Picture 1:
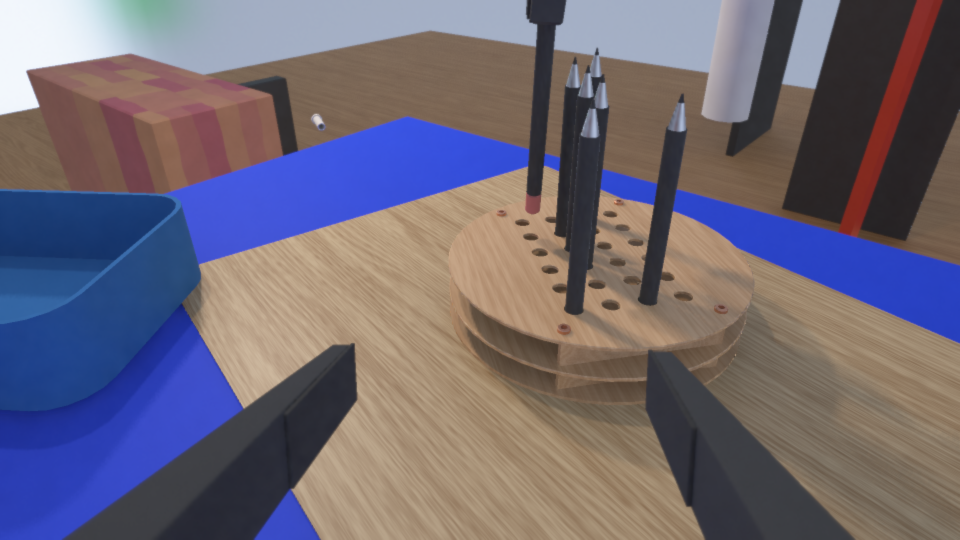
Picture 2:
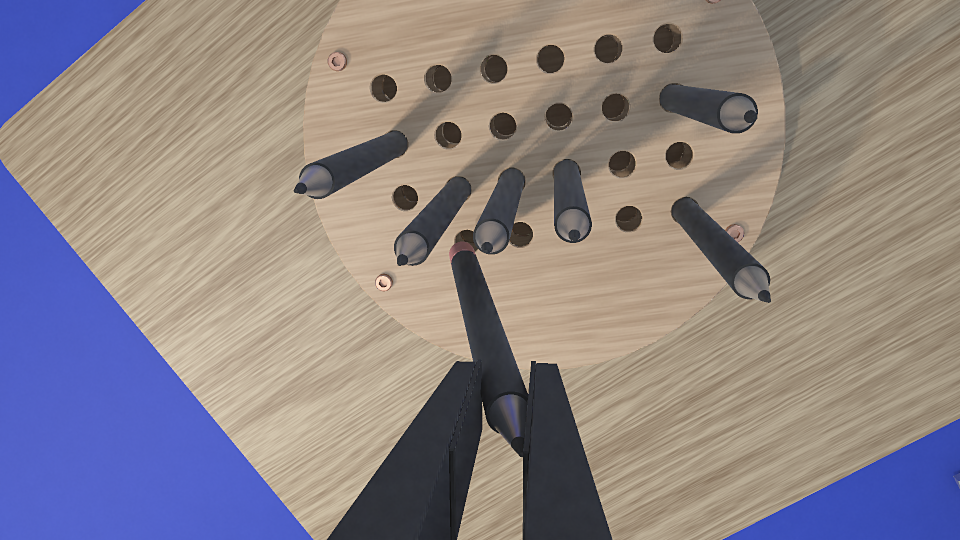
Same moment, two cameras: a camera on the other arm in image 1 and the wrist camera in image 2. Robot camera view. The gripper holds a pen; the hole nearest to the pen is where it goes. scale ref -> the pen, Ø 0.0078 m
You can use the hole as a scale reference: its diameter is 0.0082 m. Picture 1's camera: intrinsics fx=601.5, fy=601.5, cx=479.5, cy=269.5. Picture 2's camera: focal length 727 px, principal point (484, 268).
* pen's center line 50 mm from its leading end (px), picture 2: (477, 304)
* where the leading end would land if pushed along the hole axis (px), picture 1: (531, 236)

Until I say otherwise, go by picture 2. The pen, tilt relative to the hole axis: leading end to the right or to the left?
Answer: left

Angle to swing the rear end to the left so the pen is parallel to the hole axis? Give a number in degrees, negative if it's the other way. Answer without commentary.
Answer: +11
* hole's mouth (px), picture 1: (531, 236)
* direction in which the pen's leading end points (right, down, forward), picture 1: [0.00, 0.74, 0.67]
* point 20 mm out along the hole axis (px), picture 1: (532, 202)
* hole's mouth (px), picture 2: (467, 242)

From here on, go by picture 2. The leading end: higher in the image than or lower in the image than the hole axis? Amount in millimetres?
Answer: 0 mm
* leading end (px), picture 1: (532, 211)
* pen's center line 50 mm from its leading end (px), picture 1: (539, 124)
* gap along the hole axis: 15 mm

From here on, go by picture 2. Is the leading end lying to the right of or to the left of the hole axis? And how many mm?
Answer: 0 mm
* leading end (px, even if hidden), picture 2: (461, 253)
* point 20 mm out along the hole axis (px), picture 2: (459, 257)
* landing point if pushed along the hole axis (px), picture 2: (467, 242)

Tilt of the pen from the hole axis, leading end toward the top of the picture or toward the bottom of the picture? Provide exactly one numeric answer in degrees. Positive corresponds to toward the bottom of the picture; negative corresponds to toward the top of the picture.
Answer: 0
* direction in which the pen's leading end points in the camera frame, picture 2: [-0.10, -0.26, 0.96]
